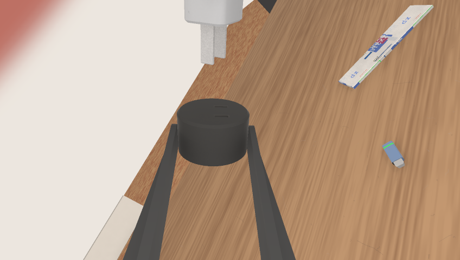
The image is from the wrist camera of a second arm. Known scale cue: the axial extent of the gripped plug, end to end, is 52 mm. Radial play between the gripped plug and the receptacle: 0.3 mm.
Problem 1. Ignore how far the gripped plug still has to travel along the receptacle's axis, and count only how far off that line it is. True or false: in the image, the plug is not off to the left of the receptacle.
False

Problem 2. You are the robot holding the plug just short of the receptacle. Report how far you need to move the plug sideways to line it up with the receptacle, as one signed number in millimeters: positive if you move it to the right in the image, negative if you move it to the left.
+4 mm

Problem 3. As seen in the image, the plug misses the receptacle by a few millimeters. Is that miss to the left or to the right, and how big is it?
To the left, 4 mm
